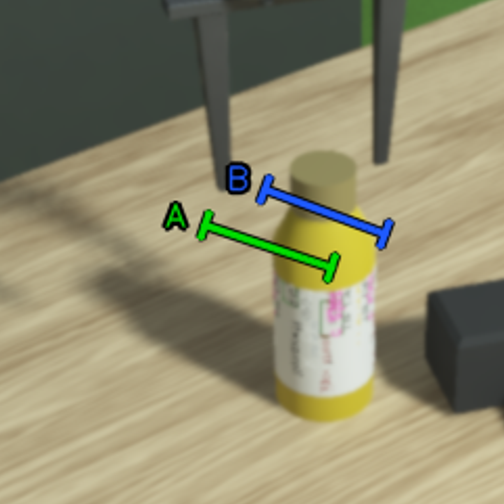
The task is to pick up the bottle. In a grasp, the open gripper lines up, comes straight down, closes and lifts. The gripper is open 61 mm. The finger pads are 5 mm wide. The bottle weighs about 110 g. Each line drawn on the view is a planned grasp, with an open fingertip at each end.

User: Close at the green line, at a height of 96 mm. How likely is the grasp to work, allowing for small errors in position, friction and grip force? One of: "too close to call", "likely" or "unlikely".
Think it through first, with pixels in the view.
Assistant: Open fingertips: (204, 225) and (331, 267)
Way in: clear.
Between the pads: nothing. They close 14 mm to the side of it.
Answer: unlikely
